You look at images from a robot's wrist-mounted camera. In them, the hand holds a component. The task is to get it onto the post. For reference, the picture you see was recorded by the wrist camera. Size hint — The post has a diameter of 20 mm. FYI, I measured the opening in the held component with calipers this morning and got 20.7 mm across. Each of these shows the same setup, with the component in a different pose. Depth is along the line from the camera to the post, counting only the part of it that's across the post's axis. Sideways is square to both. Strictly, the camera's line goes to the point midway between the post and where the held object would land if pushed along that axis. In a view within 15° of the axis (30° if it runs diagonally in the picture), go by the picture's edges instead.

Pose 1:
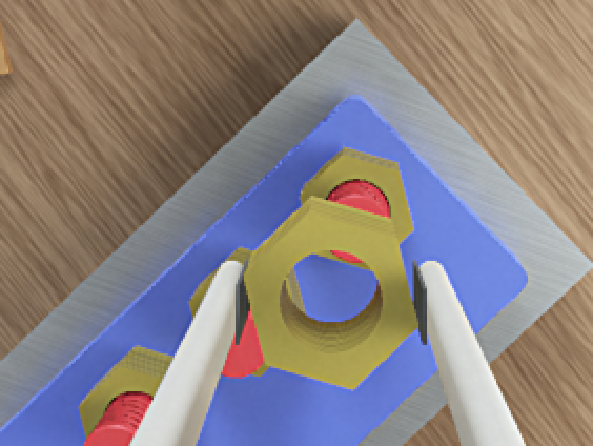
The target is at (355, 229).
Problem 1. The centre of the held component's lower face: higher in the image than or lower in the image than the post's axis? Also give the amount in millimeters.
1.2 mm higher

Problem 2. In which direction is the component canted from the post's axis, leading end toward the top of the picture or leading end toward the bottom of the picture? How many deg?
0.4 degrees down
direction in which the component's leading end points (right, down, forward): [0.00, 0.00, 1.00]

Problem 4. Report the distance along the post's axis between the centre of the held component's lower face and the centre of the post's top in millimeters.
Unclear from nearly end-on: about 41 to 65 mm. A look from the side would help.

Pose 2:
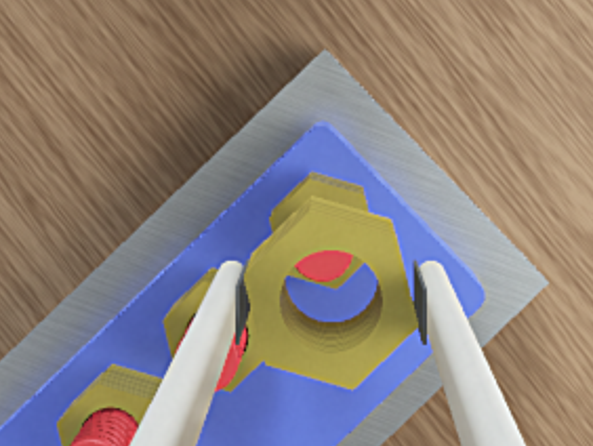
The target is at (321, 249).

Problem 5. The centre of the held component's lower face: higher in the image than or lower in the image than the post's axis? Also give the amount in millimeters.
9.4 mm higher

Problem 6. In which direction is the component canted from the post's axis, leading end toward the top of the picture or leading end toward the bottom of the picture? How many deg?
1.0 degrees up
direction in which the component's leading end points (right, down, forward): [0.00, 0.00, 1.00]

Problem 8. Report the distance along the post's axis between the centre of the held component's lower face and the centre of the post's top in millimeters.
Unclear from nearly end-on: about 55 to 81 mm. A look from the side would help.

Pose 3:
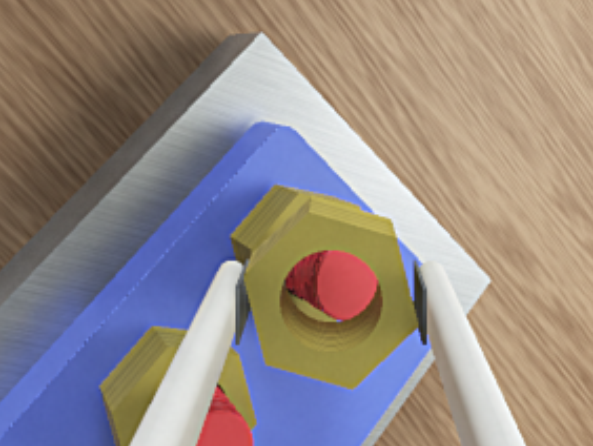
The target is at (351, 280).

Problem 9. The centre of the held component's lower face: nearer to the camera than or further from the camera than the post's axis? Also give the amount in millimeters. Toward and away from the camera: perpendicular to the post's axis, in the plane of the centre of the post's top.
10.0 mm nearer

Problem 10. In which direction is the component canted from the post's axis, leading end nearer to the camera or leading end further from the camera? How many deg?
22.0 degrees further
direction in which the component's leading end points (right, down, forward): [0.00, 0.00, 1.00]
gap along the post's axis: 8.1 mm

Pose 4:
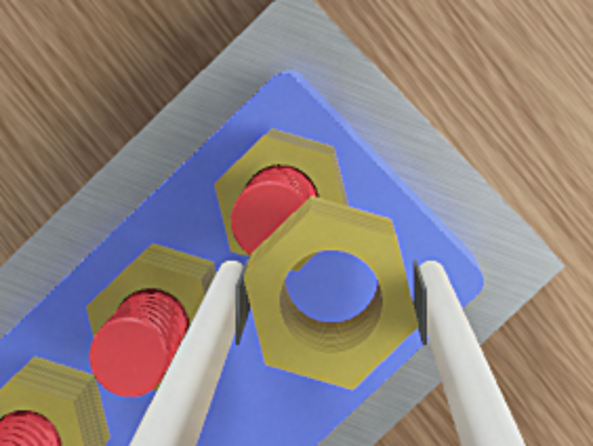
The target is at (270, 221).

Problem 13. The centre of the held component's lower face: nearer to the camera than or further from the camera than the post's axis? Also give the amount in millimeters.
3.5 mm further

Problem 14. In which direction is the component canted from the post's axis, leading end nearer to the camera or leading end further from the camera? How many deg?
1.2 degrees further
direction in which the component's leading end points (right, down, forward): [0.00, 0.00, 1.00]
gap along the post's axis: 11.6 mm

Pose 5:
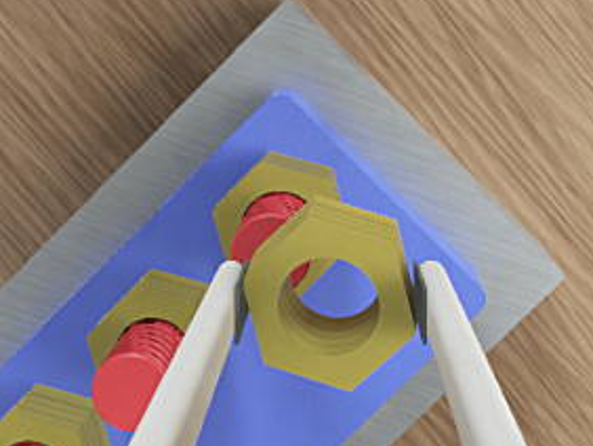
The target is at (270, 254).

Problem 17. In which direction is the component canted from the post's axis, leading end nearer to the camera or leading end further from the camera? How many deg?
4.3 degrees nearer
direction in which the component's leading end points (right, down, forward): [0.09, -0.11, 0.99]
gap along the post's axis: 9.7 mm

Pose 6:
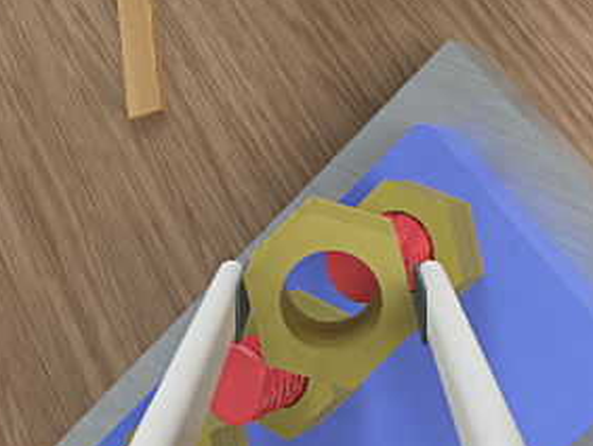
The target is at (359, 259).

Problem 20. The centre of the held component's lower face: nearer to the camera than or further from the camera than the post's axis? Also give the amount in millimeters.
2.7 mm further

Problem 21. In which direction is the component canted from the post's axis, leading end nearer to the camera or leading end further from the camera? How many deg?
26.6 degrees further
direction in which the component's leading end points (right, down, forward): [0.00, 0.00, 1.00]
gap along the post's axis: 9.4 mm

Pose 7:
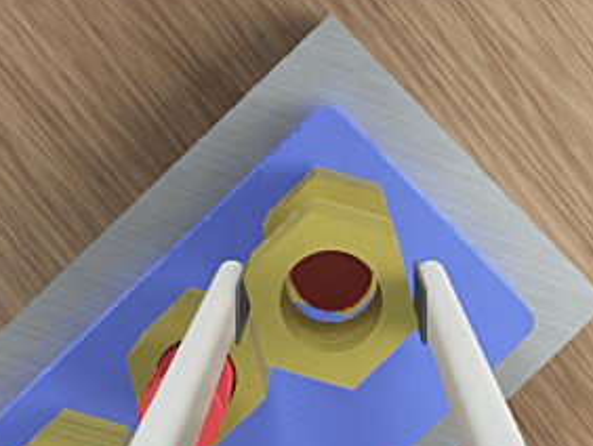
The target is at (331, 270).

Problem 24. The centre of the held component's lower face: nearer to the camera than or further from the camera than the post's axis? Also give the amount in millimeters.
0.0 mm

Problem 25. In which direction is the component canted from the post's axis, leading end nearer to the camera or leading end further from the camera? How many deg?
0.0 degrees
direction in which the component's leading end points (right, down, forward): [0.00, 0.00, 1.00]
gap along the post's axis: 4.0 mm

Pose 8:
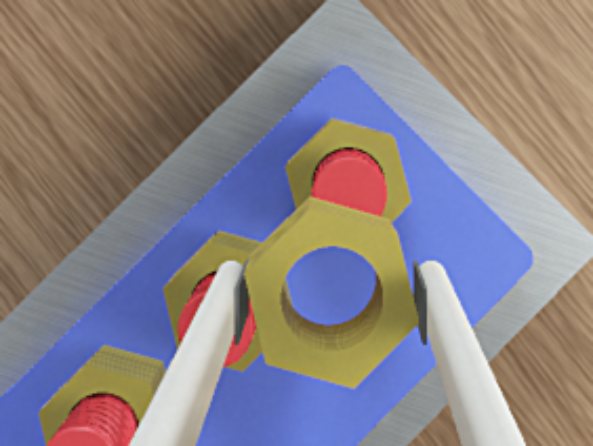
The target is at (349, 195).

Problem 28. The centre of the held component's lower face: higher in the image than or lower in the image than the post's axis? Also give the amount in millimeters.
14.6 mm lower

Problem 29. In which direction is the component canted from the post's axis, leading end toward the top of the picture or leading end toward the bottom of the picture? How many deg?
0.2 degrees down
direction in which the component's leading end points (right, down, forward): [-0.04, 0.05, 1.00]

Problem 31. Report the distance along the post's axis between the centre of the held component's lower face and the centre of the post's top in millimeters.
Unclear from nearly end-on: about 20 to 41 mm. A look from the side would help.
